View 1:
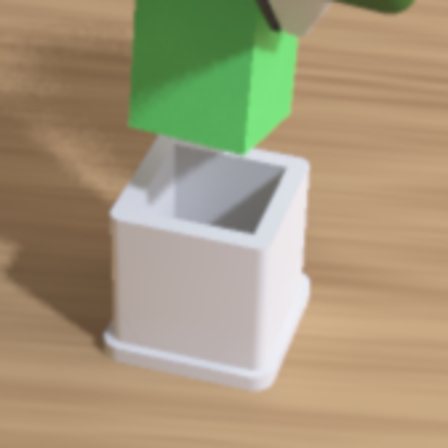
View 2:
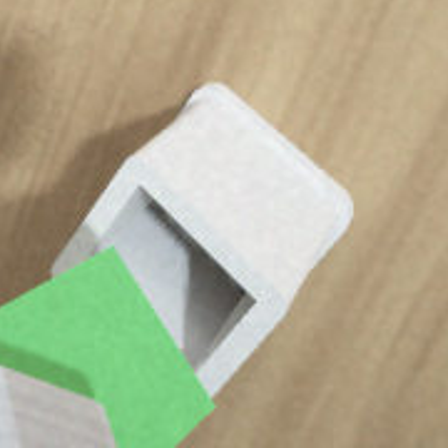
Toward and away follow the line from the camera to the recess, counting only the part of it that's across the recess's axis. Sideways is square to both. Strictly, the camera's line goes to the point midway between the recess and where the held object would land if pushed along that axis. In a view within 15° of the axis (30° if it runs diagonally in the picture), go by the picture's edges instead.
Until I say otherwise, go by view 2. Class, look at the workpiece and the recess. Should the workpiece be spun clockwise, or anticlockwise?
anticlockwise

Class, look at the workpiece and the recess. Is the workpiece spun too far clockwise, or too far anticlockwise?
clockwise

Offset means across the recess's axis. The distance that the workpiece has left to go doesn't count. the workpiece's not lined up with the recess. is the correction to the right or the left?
to the left

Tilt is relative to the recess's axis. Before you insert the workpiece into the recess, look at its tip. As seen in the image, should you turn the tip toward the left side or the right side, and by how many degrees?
The left side, 10 degrees
